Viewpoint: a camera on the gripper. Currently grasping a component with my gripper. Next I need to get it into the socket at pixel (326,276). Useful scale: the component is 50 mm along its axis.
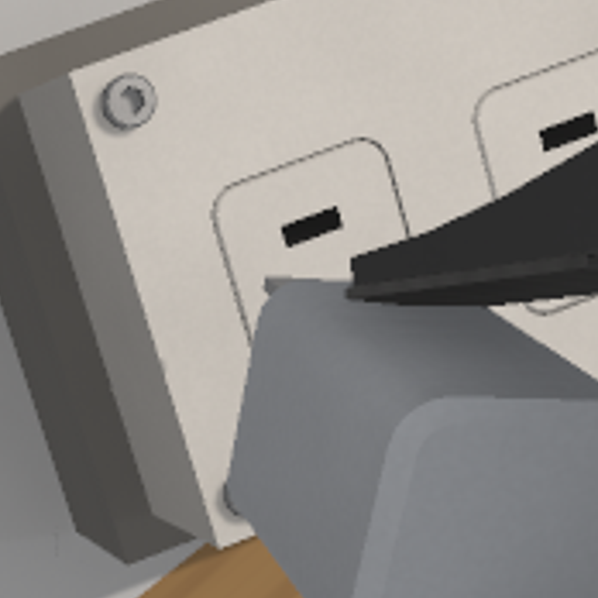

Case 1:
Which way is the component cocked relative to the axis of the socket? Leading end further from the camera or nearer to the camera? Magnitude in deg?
1 deg further

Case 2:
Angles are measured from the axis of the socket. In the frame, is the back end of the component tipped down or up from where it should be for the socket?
down

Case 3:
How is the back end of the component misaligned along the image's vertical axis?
Tilted down

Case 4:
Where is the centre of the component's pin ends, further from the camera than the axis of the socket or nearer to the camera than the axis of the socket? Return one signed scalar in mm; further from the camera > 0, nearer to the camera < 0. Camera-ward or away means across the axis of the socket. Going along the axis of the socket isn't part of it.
-12.1

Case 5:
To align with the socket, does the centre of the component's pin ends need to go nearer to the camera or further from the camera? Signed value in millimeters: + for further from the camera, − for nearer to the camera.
12.1

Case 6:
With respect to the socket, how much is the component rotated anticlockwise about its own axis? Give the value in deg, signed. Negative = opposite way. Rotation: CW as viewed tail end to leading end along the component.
-21

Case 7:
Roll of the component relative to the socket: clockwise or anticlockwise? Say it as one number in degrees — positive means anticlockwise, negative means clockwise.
-21
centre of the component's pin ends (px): (279, 337)
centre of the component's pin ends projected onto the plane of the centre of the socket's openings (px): (225, 330)
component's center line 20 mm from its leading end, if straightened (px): (368, 349)
